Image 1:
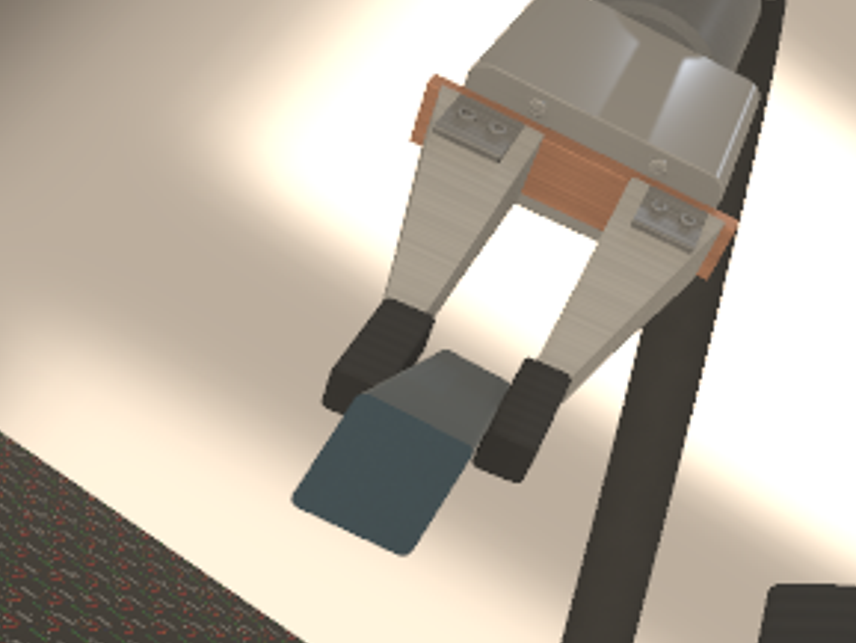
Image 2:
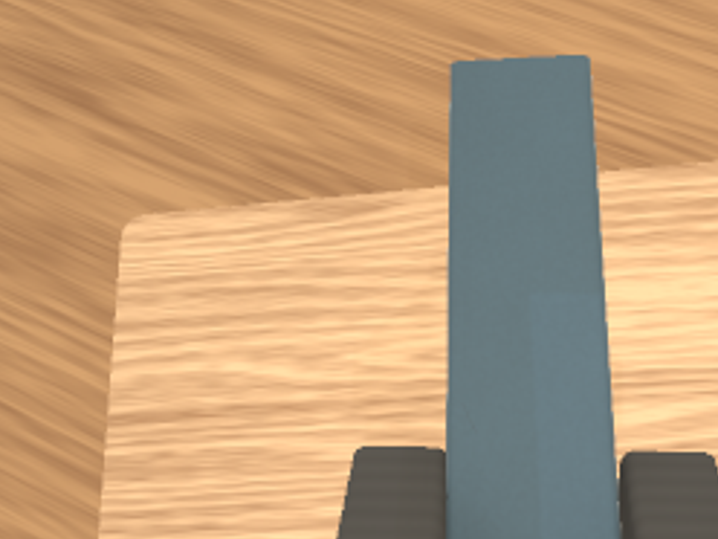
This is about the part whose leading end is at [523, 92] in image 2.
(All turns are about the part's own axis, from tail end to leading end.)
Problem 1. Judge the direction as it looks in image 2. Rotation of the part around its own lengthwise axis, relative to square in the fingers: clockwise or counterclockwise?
counterclockwise
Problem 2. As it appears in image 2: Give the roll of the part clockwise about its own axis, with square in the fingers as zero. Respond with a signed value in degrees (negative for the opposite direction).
-5
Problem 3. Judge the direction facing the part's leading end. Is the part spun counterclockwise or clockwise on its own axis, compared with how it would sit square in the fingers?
clockwise
